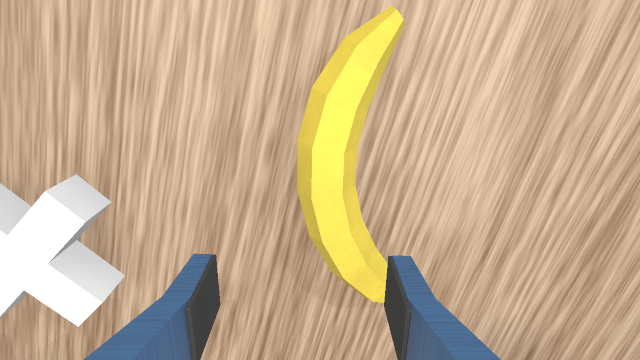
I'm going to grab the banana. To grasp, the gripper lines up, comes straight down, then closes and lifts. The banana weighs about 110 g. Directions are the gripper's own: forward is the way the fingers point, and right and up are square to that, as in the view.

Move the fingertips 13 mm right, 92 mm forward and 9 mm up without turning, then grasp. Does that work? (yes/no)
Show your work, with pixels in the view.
Open fingertips: [274, 181] and [381, 182]
Their height above the table: 5 mm
Way in: clear.
The fingers overlap it by 25 mm from their tips.
Width at the pads: 37 mm
Once gripped, the pads press on it about 5° from head-on.
Weight: about 110 g
Center of mass: [345, 184], 11 mm horizontally from the middle of where it's gripped
The pads can hold that.
Answer: yes

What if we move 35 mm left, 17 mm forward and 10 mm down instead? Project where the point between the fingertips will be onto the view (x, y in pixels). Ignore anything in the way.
[225, 277]

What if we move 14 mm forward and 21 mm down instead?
[303, 302]

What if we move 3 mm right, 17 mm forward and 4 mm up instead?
[311, 250]

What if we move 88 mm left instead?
[81, 278]
